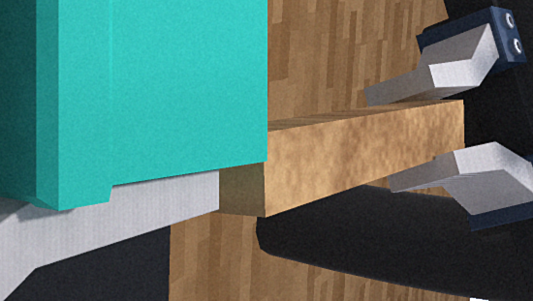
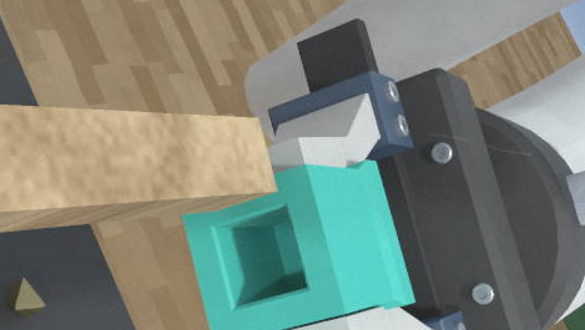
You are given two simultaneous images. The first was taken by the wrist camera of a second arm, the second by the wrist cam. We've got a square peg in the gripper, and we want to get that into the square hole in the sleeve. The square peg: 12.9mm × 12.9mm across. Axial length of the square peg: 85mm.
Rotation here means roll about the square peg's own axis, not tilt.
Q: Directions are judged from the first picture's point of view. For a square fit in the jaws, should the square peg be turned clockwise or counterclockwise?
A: counterclockwise
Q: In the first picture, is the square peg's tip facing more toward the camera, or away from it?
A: toward
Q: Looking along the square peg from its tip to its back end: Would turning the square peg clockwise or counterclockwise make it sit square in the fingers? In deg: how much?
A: 16.7° counterclockwise
